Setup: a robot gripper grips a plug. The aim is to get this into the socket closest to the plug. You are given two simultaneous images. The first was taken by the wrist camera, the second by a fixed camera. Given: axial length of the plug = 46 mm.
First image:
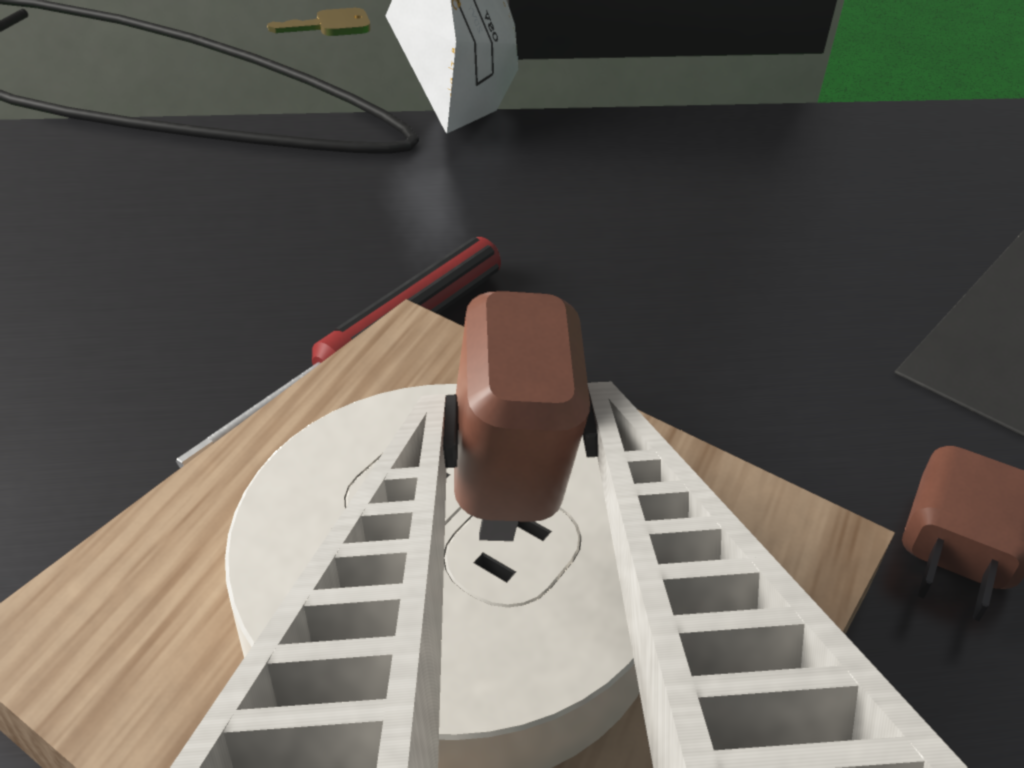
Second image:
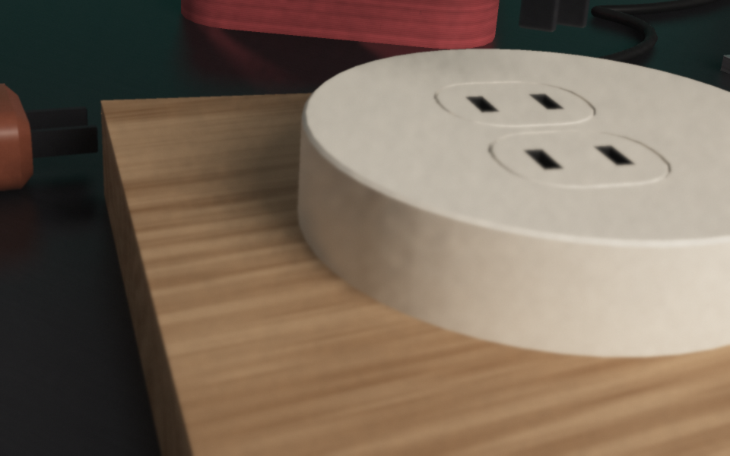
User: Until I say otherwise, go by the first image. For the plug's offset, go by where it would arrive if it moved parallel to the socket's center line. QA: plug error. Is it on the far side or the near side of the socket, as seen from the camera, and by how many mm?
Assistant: Near side, 3.0 mm
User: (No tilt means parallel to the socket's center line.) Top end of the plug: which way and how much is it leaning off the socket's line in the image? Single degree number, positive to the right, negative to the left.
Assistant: 5°
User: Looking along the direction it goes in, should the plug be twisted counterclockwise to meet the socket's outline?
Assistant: No.
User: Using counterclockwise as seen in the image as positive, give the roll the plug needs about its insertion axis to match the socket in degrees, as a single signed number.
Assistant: -38
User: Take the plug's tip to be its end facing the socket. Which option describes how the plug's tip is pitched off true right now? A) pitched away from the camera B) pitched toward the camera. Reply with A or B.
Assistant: A
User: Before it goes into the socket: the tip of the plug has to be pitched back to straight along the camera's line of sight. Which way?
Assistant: Toward the lens
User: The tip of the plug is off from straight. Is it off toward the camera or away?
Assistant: away
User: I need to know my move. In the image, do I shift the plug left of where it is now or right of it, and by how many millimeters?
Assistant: Right of it, 3.9 mm
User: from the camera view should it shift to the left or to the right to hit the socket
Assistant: to the right
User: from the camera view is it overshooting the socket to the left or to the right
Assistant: to the left
